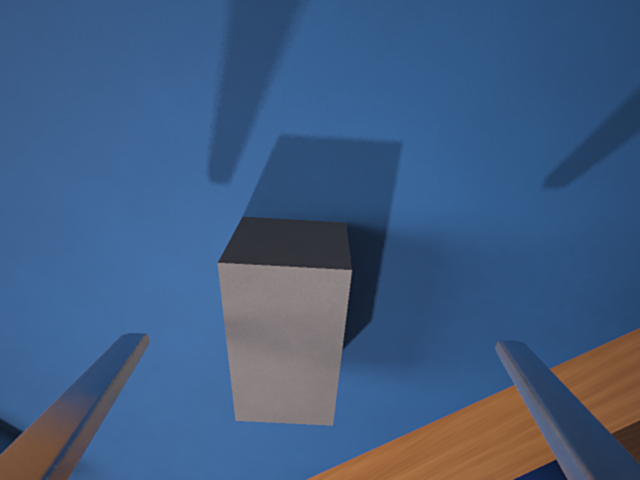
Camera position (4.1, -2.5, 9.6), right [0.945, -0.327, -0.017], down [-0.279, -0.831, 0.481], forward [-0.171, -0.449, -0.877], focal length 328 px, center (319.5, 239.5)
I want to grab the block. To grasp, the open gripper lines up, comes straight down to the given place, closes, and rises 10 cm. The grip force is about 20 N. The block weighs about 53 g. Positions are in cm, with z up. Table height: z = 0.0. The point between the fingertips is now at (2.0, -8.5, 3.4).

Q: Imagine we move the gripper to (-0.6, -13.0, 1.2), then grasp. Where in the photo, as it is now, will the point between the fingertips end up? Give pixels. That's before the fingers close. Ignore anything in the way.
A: (298, 392)

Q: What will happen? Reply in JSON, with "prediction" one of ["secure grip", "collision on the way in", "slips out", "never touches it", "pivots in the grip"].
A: {"prediction": "never touches it"}
